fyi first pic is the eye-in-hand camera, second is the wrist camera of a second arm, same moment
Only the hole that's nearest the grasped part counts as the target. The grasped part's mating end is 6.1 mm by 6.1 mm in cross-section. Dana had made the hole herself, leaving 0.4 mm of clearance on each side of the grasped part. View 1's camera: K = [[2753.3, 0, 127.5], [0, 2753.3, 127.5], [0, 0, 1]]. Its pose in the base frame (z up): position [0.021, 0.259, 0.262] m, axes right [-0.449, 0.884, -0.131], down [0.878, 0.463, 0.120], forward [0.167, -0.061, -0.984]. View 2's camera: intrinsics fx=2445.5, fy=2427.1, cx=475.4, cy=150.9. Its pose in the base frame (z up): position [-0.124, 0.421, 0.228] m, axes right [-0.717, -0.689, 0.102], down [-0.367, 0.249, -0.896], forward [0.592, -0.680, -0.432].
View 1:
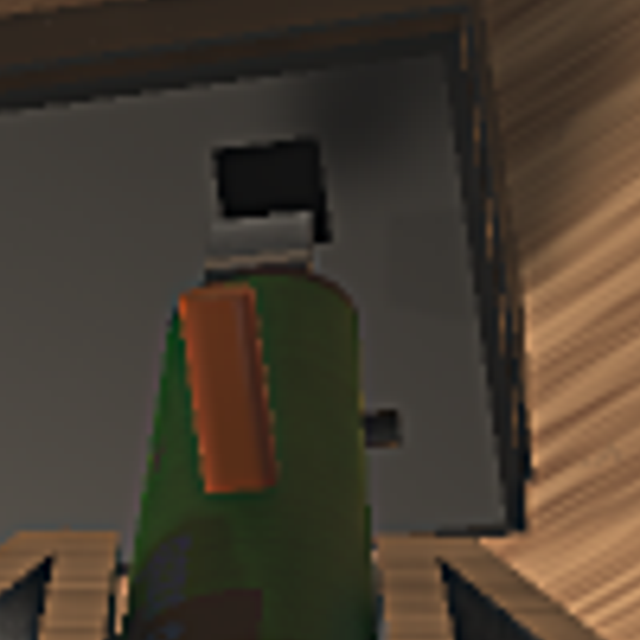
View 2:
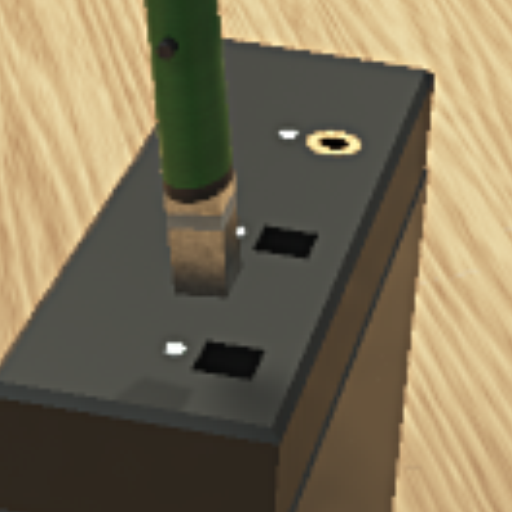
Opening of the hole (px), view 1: (271, 195)
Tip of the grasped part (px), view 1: (266, 262)
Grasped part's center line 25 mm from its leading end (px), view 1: (259, 397)
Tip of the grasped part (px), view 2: (208, 283)
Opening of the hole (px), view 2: (228, 360)
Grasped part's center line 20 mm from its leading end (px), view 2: (193, 123)
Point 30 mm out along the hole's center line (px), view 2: (245, 122)
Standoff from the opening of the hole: 10 mm
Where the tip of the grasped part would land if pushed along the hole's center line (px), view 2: (204, 356)
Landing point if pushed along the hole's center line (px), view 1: (278, 238)
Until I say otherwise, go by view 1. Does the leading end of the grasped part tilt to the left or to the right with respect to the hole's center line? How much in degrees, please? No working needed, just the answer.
4 degrees left
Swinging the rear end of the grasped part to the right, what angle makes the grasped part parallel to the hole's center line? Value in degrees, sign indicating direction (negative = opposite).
-4
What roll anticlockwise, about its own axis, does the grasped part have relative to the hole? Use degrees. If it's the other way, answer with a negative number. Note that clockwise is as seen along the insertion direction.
-1
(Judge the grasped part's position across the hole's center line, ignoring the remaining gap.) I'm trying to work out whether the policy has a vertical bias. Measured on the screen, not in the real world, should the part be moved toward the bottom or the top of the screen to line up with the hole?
Top
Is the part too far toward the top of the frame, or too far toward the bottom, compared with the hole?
Too far toward the bottom
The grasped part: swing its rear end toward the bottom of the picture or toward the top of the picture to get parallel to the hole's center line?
Up
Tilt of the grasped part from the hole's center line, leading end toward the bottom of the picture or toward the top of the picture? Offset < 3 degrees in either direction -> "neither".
Up
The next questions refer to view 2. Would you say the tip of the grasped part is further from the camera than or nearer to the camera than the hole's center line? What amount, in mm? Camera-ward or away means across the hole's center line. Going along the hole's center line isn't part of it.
1 mm further
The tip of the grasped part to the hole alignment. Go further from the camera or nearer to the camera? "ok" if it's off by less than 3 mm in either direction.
ok
